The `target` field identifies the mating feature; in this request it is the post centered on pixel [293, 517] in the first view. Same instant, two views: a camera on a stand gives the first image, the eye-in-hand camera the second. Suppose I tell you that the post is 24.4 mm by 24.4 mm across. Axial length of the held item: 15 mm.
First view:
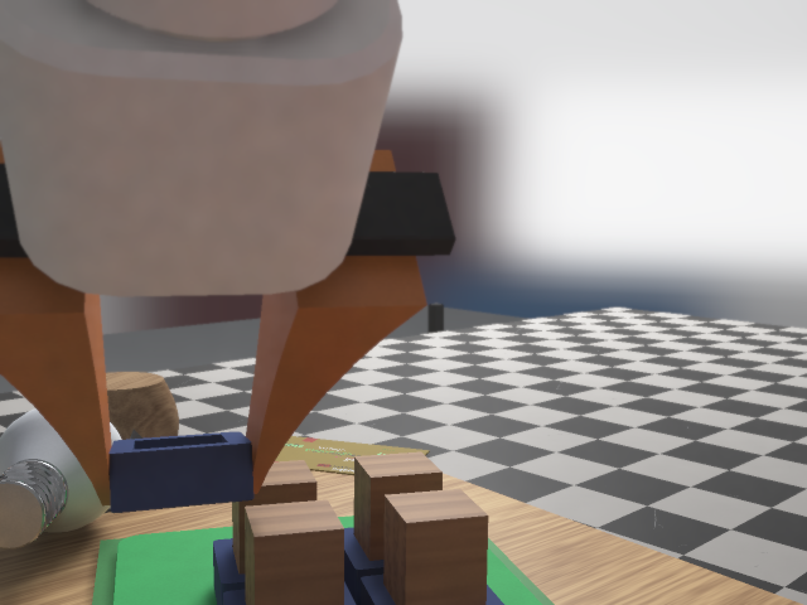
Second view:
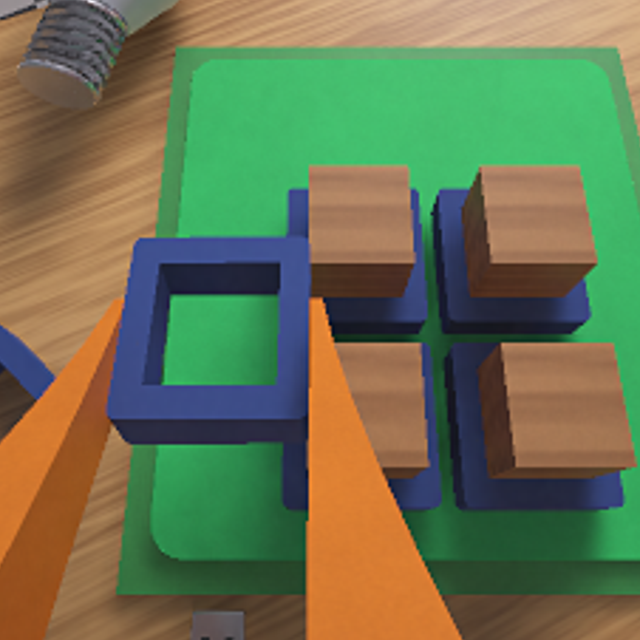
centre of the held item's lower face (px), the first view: [181, 496]
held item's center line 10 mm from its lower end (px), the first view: [180, 460]
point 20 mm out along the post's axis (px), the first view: [292, 448]
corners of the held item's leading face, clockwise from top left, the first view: [115, 492], [241, 481], [254, 500], [110, 514]
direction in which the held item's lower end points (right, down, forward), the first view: [0.05, 1.00, -0.04]
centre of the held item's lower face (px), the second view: [223, 351]
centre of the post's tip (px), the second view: [366, 401]
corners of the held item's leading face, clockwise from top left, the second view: [147, 271], [310, 270], [310, 444], [121, 444]
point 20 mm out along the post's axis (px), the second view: [372, 384]
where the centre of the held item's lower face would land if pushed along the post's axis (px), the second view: [225, 357]
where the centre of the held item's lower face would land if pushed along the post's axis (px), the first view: [182, 515]
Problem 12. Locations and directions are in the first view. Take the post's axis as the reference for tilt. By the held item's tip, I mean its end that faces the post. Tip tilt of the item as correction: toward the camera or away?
As correction, the tip should be tilted 10° away from the camera.
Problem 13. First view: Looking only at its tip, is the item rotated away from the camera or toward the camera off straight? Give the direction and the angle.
Toward the camera, 10°
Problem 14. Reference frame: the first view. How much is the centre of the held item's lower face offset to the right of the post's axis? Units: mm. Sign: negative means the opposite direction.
-31
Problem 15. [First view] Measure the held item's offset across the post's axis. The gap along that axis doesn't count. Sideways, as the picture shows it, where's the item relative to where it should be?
Too far left
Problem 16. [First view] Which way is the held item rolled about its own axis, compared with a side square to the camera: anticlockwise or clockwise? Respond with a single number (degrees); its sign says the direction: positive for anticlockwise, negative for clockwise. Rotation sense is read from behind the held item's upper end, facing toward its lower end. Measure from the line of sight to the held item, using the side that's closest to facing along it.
2
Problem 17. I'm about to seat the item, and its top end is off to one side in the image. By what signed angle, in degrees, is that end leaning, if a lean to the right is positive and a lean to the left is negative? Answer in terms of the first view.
-2°
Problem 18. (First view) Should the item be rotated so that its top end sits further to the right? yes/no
yes
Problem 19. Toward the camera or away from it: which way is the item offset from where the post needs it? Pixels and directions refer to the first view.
Away
